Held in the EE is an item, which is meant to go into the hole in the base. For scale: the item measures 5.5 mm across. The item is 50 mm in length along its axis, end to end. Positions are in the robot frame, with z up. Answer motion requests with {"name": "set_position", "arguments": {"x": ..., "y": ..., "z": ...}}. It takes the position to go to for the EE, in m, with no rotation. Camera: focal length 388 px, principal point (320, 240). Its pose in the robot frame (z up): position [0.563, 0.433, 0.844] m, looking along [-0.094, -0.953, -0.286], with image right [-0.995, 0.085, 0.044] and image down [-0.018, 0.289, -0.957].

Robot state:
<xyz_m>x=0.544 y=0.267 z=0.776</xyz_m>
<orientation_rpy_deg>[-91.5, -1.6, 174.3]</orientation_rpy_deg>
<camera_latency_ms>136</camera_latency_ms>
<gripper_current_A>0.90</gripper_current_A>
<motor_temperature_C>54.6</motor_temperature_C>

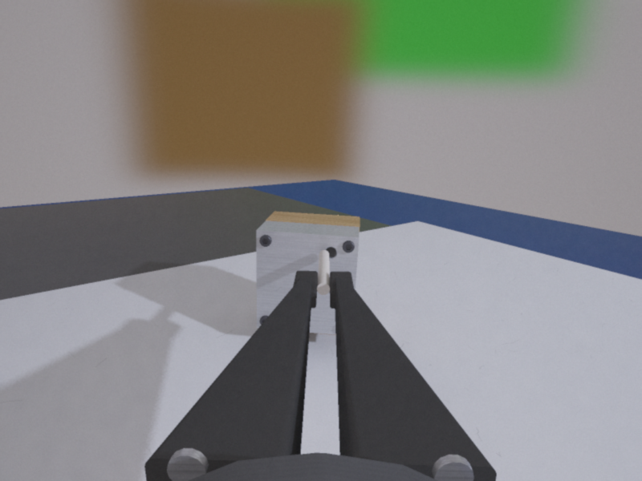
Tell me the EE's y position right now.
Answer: 0.267
